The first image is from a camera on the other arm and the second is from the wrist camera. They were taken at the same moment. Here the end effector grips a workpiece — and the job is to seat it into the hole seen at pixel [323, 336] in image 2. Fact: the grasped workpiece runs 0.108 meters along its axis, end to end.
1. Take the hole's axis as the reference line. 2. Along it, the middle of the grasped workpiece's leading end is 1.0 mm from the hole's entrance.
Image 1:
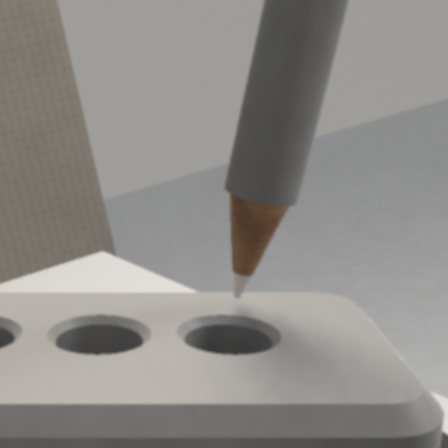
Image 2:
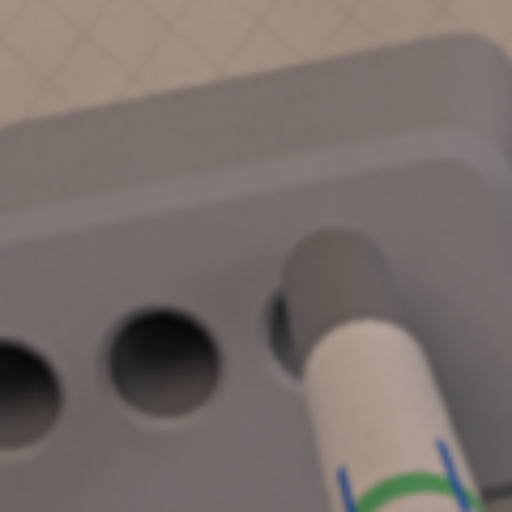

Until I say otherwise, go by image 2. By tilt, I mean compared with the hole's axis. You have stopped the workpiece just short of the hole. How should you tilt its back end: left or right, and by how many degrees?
Left, 9.7°

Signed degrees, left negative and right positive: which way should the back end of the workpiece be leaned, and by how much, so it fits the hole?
-9.7°
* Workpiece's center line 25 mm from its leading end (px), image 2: (351, 329)
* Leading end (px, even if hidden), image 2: (322, 235)
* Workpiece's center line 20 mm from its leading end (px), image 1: (275, 129)

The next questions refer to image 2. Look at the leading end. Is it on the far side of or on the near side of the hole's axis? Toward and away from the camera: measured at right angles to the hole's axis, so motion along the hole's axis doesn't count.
Near side
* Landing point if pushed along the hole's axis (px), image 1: (236, 304)
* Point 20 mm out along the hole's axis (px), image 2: (299, 415)
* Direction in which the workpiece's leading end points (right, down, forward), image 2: [-0.16, -0.29, 0.94]
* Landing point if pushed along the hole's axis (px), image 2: (323, 232)
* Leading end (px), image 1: (236, 296)
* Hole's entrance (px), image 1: (228, 333)
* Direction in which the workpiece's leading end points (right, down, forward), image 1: [-0.16, 0.92, 0.35]

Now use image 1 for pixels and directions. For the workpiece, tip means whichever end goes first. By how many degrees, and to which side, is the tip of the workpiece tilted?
9.6° to the left

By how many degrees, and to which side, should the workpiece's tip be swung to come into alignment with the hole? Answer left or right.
9.6 degrees, right
